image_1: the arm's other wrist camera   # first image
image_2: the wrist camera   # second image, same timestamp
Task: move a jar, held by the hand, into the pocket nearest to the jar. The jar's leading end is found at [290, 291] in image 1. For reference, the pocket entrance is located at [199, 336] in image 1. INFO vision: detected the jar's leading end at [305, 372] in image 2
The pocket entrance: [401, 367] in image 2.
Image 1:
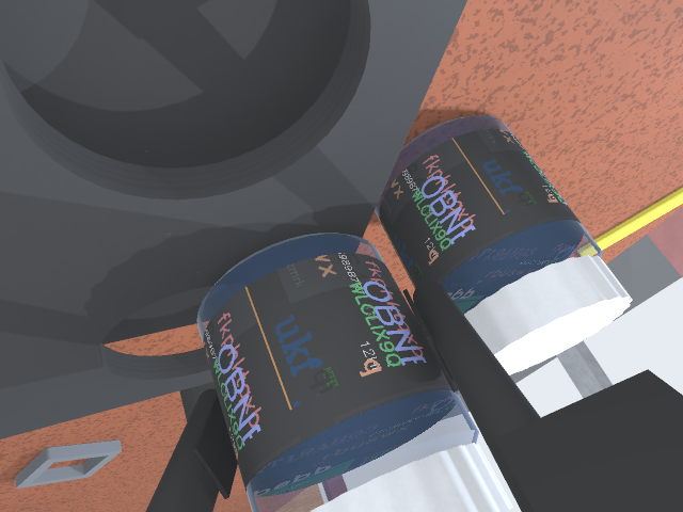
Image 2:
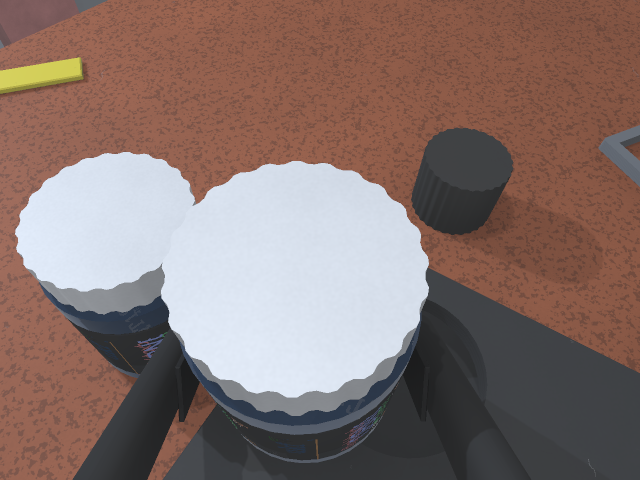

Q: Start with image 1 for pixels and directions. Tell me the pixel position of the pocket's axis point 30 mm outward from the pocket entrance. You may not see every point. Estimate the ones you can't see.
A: [230, 450]
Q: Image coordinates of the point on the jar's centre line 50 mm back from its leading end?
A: [376, 495]
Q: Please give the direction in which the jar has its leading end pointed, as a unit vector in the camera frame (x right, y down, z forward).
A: [-0.38, -0.78, 0.51]
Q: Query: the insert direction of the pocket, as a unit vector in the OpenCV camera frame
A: [-0.36, -0.81, 0.47]
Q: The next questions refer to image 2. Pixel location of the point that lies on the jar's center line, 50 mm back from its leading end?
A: [297, 293]
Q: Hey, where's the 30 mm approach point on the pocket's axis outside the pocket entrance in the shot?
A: [423, 322]
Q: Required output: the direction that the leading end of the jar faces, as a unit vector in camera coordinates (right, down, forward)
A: [0.03, 0.52, 0.85]
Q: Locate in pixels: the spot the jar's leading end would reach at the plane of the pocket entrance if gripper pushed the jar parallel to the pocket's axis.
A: [305, 373]
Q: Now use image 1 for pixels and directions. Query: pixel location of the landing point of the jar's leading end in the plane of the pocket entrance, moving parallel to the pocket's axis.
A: [289, 286]
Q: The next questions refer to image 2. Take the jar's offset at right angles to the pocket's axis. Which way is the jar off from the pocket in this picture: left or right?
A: left
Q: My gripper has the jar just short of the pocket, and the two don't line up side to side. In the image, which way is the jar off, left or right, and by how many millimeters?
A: Left, 25 mm
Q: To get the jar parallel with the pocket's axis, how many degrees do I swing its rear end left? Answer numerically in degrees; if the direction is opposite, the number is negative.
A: -1
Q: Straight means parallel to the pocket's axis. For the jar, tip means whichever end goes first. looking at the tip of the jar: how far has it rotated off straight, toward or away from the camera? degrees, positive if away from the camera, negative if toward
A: +3°
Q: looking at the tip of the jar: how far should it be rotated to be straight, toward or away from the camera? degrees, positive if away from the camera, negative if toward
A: -3°
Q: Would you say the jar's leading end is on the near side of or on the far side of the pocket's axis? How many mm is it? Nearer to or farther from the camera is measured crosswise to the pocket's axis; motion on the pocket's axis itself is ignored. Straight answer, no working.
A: near side, 10 mm
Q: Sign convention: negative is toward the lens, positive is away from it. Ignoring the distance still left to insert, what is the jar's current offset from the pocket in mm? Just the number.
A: -10
